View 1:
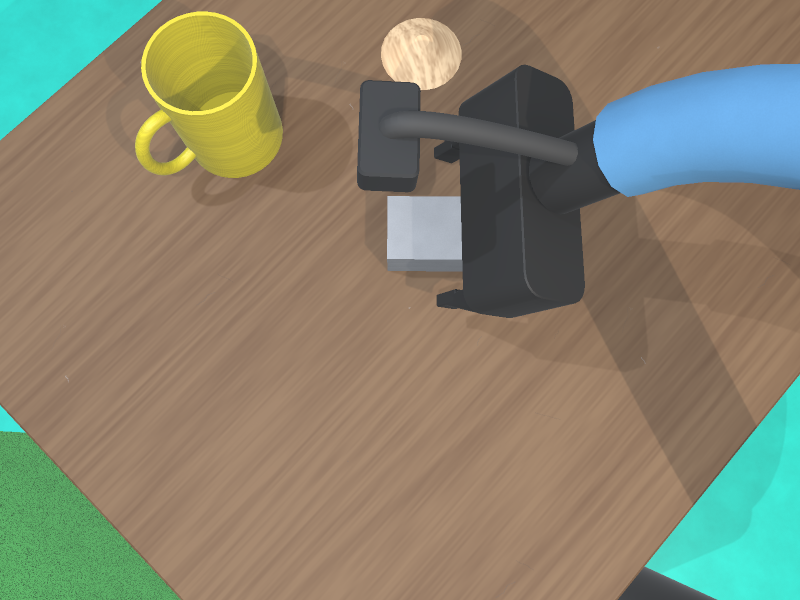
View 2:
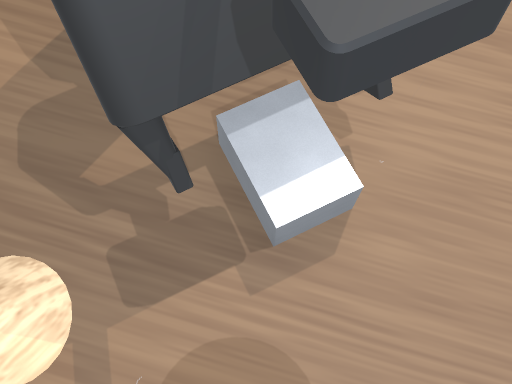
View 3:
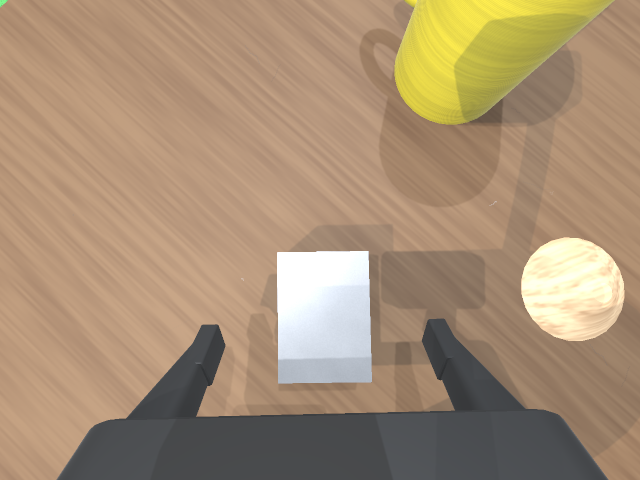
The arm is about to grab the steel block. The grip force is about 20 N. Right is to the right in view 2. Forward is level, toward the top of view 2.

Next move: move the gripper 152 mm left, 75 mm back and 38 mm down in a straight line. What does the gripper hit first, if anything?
The steel block
